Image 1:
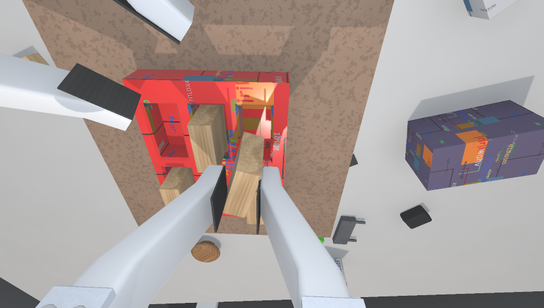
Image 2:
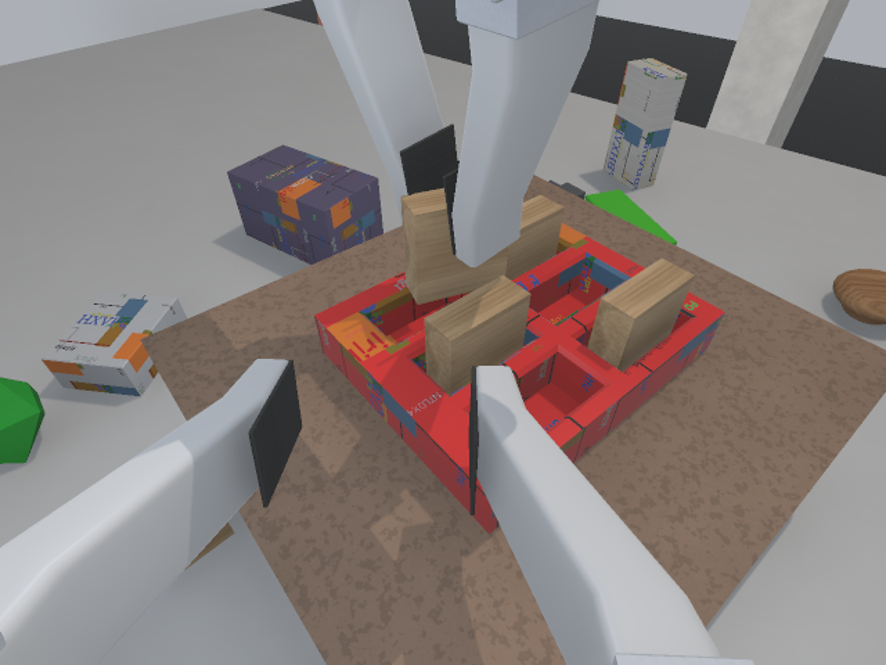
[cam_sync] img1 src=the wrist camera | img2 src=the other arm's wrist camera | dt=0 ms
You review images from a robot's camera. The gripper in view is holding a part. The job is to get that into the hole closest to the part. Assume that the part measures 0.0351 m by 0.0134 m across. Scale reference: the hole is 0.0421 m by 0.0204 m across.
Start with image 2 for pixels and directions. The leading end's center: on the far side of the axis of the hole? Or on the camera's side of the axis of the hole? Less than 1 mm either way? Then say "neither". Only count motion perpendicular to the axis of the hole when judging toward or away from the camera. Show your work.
Image 2: leading end at [455, 283], hole at [424, 302]
Image 1: leading end at [247, 155], hole at [255, 136]
Let g be the gap along the axis, d the offset away from image 2's camera, and s the offset to the right in image 2
s ≈ 11.8 mm
In image 2 it looks 6.7 mm out along the axis: 0.76 g + 0.65 d - 0.03 s = 6.7
In image 1 it looks -3.4 mm across the axis (right is positive): 0.87 d - 0.49 s = -3.4
Solving: g = 6.9 mm, d = 2.7 mm
So: far side

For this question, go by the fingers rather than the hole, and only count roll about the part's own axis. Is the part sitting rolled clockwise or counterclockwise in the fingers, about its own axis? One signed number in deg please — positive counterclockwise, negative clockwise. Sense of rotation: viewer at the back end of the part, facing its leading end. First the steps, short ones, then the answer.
Across its leading end, its midline runs from [411, 294] to [496, 273]
Square in the fingers, that would run from [418, 302] to [488, 266]
So it's rolled about 18° clockwise
So: -18

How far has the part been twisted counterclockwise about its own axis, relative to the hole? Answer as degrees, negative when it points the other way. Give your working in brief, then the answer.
Across its leading end, its midline runs from [411, 294] to [496, 273]
Matched to the hole, that would run from [418, 302] to [488, 266]
So it's rolled about 18° clockwise
So: -18

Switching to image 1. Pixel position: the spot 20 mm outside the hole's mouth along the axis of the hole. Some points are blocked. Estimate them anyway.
[252, 153]

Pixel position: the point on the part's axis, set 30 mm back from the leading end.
[242, 187]

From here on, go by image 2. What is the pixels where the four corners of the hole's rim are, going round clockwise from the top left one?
[363, 312], [449, 268], [482, 293], [395, 341]

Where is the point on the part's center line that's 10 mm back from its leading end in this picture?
[455, 261]

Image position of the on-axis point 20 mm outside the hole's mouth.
[423, 260]

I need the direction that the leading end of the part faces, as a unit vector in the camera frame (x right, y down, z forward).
[0.00, 0.74, 0.68]

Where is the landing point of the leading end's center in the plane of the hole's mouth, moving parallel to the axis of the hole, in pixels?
[455, 297]

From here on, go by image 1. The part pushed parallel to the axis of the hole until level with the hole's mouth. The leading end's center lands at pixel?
[248, 149]
